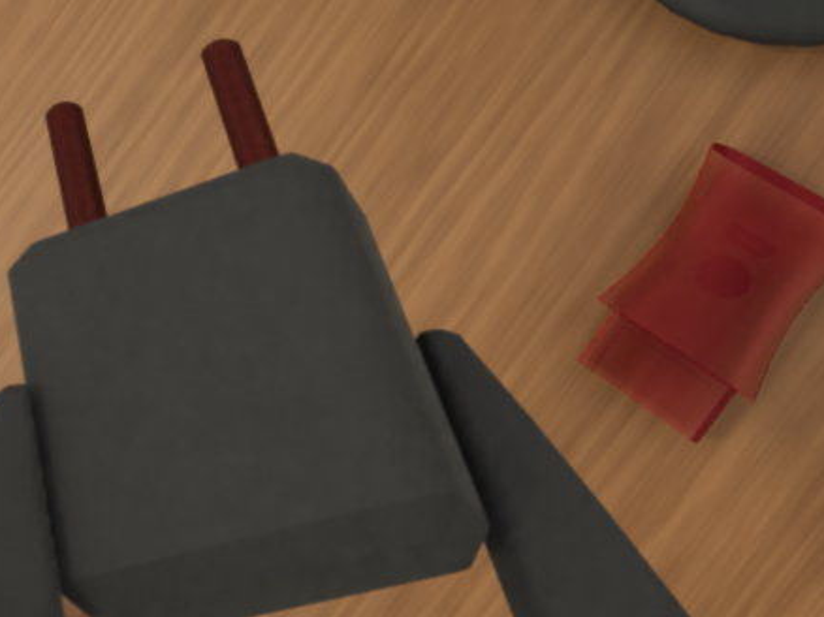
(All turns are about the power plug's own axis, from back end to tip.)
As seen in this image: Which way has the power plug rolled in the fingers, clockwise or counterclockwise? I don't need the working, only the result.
Counterclockwise
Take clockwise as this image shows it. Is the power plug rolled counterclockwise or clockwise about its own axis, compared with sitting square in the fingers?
Counterclockwise
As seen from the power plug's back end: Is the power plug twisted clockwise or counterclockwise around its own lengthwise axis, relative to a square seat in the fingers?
Counterclockwise
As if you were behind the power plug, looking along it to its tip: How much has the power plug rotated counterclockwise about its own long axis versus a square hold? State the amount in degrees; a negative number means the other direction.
27
